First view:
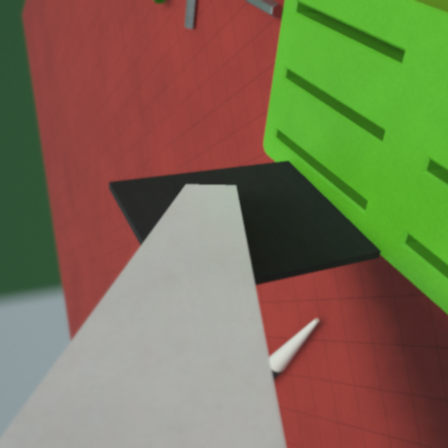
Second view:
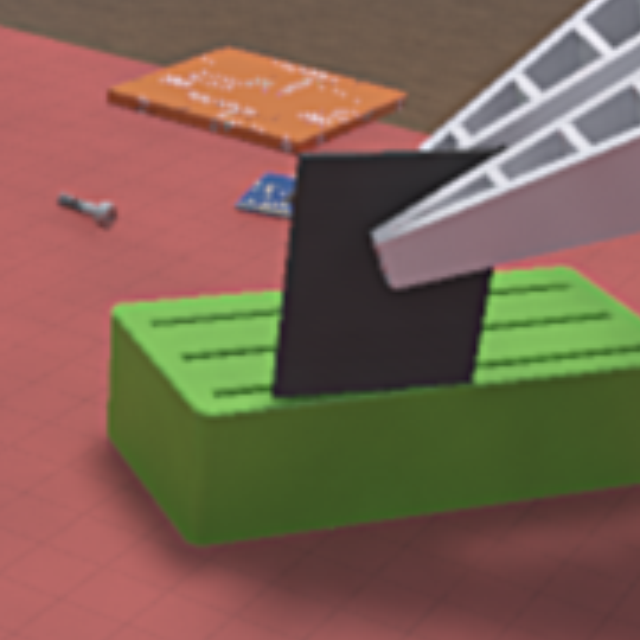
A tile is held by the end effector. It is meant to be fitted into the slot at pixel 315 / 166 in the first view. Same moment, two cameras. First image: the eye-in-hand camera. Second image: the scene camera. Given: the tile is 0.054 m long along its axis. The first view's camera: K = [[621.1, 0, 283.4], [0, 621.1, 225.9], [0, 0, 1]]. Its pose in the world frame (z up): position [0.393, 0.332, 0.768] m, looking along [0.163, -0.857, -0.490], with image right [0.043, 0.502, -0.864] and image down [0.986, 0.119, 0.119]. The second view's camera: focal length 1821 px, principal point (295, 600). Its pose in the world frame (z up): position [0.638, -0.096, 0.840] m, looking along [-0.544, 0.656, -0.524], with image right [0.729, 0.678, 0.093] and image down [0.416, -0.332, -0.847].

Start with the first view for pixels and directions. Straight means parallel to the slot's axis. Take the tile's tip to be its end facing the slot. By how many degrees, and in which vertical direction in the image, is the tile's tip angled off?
2° up
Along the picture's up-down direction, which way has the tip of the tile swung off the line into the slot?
Upward
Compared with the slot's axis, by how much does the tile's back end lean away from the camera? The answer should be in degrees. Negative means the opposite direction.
1
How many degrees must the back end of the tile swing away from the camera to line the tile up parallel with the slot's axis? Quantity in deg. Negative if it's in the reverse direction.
-1
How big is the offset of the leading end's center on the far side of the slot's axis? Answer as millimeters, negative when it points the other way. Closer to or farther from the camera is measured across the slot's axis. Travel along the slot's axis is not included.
-5.9
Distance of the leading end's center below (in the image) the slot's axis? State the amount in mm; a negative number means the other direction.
11.0
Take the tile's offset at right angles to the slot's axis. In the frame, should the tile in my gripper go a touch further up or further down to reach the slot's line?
up
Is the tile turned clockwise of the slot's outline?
Yes.
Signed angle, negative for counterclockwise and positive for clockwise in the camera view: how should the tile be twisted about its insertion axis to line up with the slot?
-3°
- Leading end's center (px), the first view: (330, 204)
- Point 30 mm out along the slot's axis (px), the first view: (217, 174)
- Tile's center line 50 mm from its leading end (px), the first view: (153, 233)
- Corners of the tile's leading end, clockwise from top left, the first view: (289, 160), (381, 250), (379, 257), (287, 166)
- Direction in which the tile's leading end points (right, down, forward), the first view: [0.87, -0.15, 0.47]
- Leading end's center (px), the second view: (373, 389)
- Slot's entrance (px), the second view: (317, 382)
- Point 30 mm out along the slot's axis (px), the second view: (331, 252)
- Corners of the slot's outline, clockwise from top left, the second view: (212, 390), (411, 369), (417, 374), (217, 396)
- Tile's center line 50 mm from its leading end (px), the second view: (406, 170)
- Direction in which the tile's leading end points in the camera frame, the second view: [-0.11, 0.83, 0.55]
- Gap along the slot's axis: 0.3 mm
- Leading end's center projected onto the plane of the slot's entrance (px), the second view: (373, 390)
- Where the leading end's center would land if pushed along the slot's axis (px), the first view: (330, 204)
